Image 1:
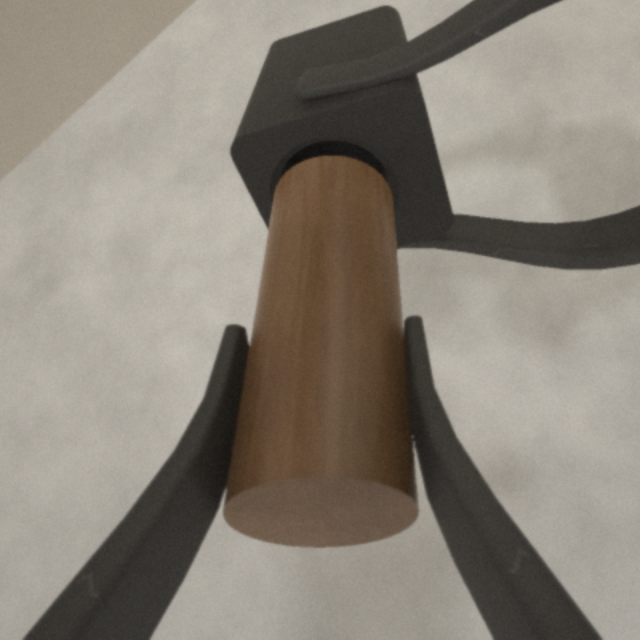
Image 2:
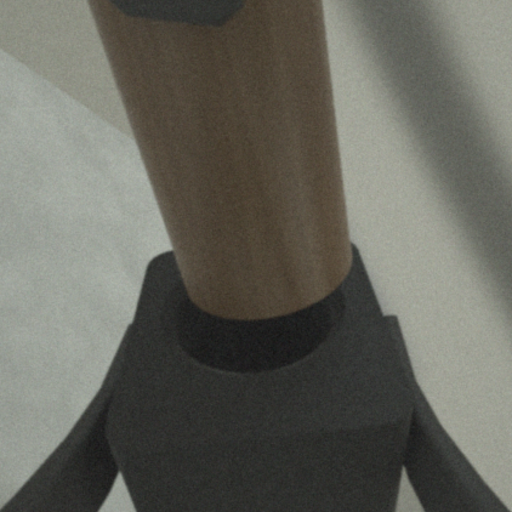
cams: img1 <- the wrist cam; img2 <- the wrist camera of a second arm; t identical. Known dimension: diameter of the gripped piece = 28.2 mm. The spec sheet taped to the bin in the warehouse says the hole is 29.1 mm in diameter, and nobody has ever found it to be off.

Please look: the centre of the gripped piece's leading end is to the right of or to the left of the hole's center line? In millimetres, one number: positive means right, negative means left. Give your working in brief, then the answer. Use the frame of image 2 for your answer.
Tip at [268, 264], hole at [253, 304]
Gap along the axis ≈ 9.3 mm
Pushed straight in, it lands at [271, 306]
Its miss has a component of 17.4 px right
Scale that way ≈ 5.57 px/mm
Offset = 17.4 / 5.57 = 3.1 mm
Final answer: 3.1

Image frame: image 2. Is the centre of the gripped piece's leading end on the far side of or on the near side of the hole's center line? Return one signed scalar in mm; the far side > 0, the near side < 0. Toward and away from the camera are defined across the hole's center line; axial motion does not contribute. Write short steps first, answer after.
Image 2: tip at [268, 264], hole at [253, 304]
Image 1: tip at [333, 204], hole at [334, 195]
Let g be the gap along the axis, d the offset away from image 2's camera, and s the offset to the right in image 2
s ≈ 3.1 mm
In image 2 it looks 6.4 mm out along the axis: 0.77 g + 0.64 d - 0.01 s = 6.4
In image 1 it looks -0.1 mm across the axis (right is positive): -0.93 d - 0.37 s = -0.1
Solving: g = 9.3 mm, d = -1.1 mm
Final answer: -1.1

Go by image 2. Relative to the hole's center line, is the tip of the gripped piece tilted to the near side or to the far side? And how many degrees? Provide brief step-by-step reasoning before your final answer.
If it were straight, the gripped piece would be seen about 55° from end-on
It's seen about 57° from end-on
Its tail end leans 57 - 55 = 2° to the far side, so its tip points to the near side
Final answer: Near side, 2°

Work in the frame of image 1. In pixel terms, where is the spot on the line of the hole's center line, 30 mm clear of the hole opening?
[331, 271]

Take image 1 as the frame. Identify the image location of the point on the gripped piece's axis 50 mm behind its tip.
[326, 393]

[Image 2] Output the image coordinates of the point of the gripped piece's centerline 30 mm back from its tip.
[227, 84]

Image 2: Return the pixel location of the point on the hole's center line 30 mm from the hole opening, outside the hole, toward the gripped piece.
[238, 147]

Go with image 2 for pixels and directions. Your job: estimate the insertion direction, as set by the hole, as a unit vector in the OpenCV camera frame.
[0.02, 0.83, 0.55]

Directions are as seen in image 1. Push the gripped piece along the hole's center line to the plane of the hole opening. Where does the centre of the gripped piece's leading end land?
[334, 184]

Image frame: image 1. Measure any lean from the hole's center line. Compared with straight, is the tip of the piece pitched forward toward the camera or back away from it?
The tip is pitched forward toward the camera.

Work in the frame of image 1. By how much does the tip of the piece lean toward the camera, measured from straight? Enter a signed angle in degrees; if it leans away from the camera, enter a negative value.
8°
